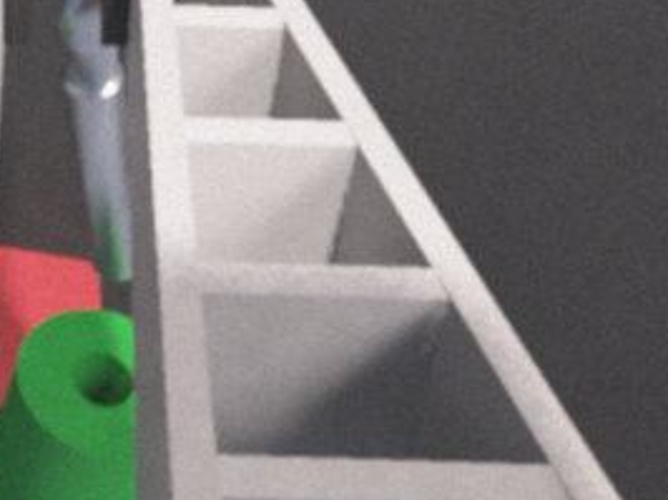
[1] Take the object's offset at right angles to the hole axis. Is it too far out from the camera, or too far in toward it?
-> Too far out from the camera, 7 mm.

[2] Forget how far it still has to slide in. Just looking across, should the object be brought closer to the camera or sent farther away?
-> closer

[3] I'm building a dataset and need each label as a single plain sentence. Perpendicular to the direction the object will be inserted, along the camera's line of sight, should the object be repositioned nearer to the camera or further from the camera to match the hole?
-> It should be repositioned nearer to the camera.

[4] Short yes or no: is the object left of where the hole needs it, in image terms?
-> Yes

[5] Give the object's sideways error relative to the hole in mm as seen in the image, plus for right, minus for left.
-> -2 mm

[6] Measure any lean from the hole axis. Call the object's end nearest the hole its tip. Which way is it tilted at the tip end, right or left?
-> right

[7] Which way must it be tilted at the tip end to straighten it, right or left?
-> left

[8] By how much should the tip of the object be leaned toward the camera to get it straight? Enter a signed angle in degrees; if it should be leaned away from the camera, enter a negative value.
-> 14°
